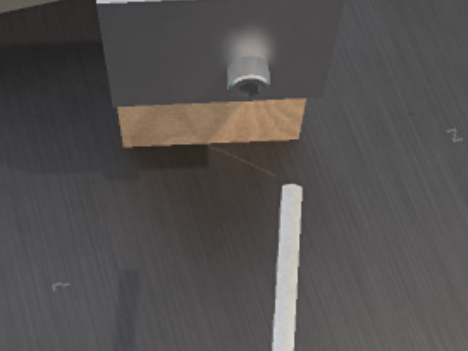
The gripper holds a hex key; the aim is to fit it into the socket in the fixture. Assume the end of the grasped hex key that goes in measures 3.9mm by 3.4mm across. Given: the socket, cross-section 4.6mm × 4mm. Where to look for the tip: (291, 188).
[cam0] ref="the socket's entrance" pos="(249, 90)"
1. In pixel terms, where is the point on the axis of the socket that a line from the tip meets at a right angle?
(257, 207)
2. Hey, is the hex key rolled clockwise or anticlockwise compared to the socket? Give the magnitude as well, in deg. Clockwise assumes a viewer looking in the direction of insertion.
Unclear from this view: probably between 28.0 deg clockwise and 4.0 deg anticlockwise. I'd look again from closer, or from another side.
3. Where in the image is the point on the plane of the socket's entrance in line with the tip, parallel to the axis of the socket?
(281, 66)
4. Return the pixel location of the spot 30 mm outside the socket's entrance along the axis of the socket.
(258, 231)
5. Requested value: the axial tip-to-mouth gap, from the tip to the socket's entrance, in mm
25.2 mm
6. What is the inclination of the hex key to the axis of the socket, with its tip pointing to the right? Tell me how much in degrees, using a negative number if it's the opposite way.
7.2
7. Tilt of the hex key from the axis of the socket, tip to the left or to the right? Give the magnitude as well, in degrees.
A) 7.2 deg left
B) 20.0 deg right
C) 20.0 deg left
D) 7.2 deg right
D
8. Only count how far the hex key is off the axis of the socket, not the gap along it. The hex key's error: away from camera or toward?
Toward the camera.
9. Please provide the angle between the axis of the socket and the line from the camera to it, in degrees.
53.5 deg
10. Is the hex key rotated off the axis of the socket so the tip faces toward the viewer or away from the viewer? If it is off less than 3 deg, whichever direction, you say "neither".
neither
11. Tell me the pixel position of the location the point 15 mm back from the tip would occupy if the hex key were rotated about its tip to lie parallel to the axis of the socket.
(298, 267)
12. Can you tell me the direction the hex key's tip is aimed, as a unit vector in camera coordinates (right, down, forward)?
[0.10, -0.95, 0.28]
